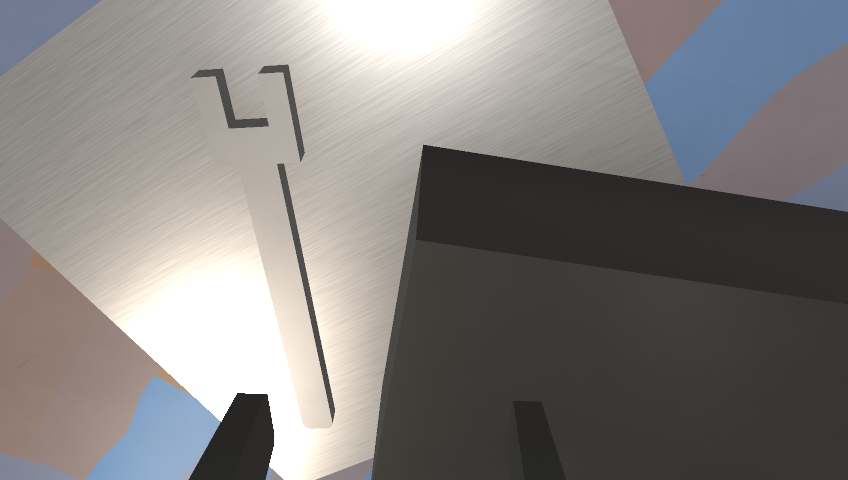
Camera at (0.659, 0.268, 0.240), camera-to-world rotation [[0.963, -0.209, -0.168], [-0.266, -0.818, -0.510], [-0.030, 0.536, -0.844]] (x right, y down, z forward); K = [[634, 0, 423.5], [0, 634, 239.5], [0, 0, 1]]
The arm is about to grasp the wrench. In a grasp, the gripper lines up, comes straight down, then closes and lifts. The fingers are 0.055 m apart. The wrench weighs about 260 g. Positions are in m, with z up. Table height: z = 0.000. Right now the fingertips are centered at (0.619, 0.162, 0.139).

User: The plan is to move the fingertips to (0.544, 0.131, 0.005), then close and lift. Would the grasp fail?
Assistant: No

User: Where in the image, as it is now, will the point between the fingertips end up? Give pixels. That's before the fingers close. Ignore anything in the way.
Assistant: (274, 262)

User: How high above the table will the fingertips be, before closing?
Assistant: 0.005 m
